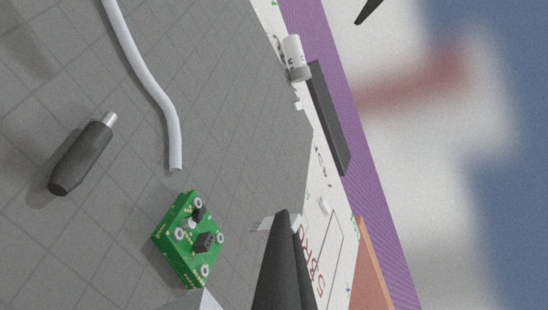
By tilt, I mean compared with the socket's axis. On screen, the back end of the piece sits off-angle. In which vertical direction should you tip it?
Up

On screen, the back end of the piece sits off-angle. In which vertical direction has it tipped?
Down

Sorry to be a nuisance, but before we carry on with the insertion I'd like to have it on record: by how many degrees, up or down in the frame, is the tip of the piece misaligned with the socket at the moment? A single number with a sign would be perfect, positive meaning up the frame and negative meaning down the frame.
+5°

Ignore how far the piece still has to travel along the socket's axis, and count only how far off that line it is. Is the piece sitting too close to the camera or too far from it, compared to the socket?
Too close

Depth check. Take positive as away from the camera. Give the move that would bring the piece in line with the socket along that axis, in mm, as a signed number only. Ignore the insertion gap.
+3.7

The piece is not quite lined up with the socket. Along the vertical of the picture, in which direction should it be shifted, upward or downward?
Downward

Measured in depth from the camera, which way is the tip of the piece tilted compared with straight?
Away from the camera

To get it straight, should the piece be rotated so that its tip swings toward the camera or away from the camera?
Toward the camera

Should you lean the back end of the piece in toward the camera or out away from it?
away
